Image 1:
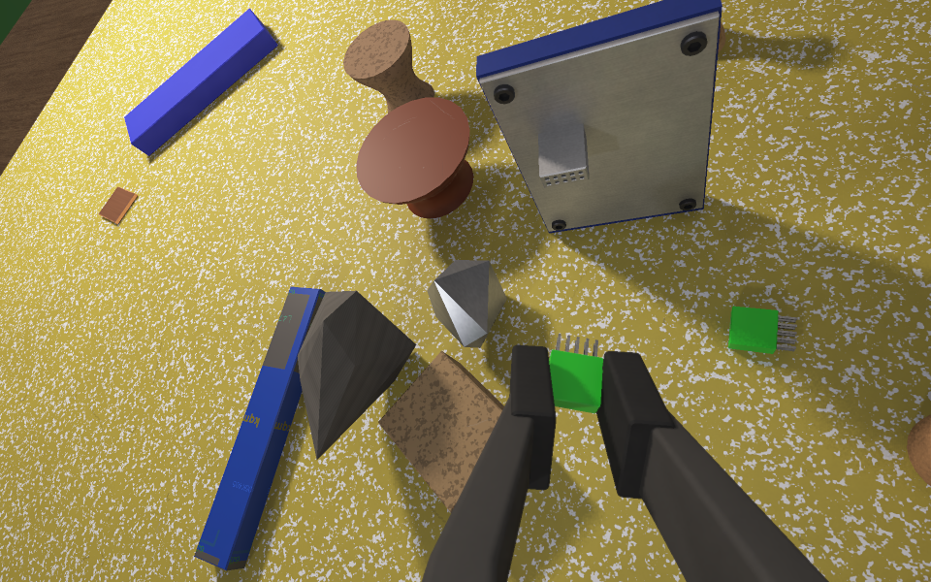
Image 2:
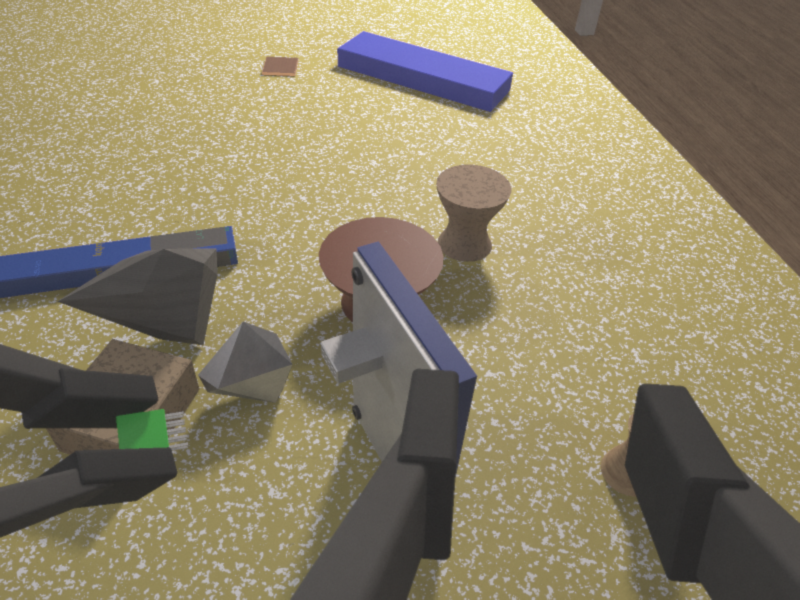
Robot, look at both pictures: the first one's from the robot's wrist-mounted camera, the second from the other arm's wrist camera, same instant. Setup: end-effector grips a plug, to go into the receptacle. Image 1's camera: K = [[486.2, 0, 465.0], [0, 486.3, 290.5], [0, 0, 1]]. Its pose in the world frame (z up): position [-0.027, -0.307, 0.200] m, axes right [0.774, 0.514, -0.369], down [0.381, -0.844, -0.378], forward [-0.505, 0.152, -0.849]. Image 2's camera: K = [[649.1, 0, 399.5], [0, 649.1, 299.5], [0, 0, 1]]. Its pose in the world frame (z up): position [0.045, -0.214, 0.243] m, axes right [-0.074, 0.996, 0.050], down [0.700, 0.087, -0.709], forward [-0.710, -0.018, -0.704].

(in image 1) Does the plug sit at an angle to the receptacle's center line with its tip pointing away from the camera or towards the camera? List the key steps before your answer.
Tip at [577, 339]
10 mm back along its center line: [574, 372]
If it were straight, that would be at [579, 374]
The difference has a component of 1.3 px towards the camera
At about 0.88 px/mm, that's 1.3 / 0.88 = 1.5 mm
Its back end leans asin(1.5 / 10) = 9° that way, so its tip points away from the camera
Answer: Away
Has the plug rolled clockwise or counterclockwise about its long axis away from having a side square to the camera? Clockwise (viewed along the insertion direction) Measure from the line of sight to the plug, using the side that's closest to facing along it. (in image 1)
Clockwise
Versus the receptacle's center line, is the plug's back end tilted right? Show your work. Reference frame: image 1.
Tip at [577, 339]
10 mm back along its center line: [574, 372]
If it were straight, that would be at [579, 374]
The difference has a component of 4.9 px left
At about 3.79 px/mm, that's 4.9 / 3.79 = 1.3 mm
Its back end leans asin(1.3 / 10) = 7° that way, so its tip points right
Answer: No
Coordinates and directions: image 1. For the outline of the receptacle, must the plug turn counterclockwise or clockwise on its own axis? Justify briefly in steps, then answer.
Across its tip, its midline runs from [557, 336] to [597, 342]
Matched to the receptacle, that would run from [558, 338] to [597, 339]
So it's rolled about 19° clockwise
Answer: Counterclockwise
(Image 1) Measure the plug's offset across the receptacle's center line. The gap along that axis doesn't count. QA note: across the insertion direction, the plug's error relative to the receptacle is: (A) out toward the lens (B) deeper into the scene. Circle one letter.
B
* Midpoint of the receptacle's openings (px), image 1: [564, 178]
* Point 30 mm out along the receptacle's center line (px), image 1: [568, 267]
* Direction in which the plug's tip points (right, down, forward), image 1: [0.20, -0.85, 0.49]
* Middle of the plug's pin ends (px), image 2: [185, 429]
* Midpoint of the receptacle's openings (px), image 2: [328, 362]
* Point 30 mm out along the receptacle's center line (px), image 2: [240, 393]
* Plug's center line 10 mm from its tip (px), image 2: [151, 435]
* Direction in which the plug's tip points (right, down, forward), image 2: [0.91, -0.10, 0.40]
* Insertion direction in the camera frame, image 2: [0.89, -0.29, 0.35]
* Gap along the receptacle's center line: 48.6 mm
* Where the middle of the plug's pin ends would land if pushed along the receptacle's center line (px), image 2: [329, 378]
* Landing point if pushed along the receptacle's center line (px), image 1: [569, 193]
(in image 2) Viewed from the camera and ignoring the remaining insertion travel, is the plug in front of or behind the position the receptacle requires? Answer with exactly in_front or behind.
behind
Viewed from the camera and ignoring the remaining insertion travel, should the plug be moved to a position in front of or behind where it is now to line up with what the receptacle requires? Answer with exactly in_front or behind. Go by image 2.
in_front
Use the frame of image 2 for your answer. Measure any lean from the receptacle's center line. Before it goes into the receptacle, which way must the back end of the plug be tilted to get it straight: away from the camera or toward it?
The back end must be tilted 4° away from the camera.
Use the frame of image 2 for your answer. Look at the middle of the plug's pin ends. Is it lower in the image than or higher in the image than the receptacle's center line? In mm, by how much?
5.0 mm lower
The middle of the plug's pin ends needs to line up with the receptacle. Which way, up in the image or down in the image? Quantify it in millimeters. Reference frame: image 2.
5.0 mm up
